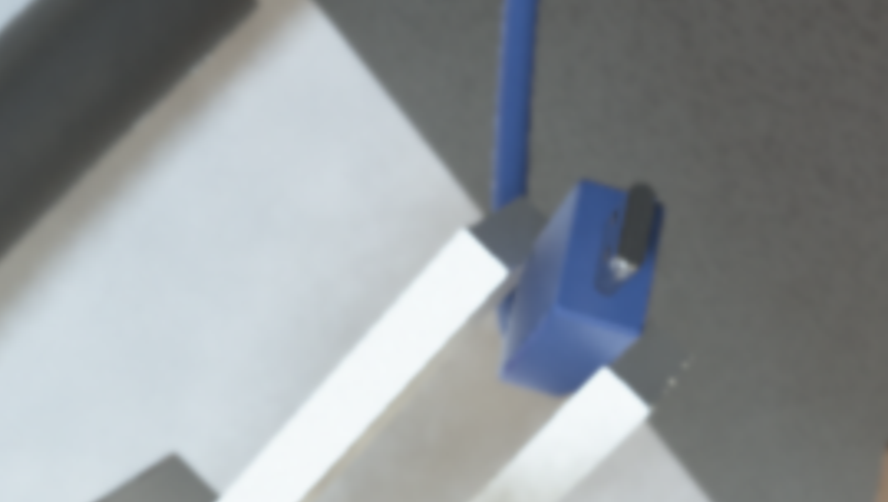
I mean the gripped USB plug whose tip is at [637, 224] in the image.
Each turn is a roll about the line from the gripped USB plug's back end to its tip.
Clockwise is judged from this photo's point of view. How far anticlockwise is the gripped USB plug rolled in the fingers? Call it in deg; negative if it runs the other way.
30.6
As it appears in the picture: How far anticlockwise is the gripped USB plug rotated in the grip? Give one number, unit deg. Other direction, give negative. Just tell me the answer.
30.6
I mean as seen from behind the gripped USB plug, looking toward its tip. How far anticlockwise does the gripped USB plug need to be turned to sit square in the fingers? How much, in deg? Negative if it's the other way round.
30.6
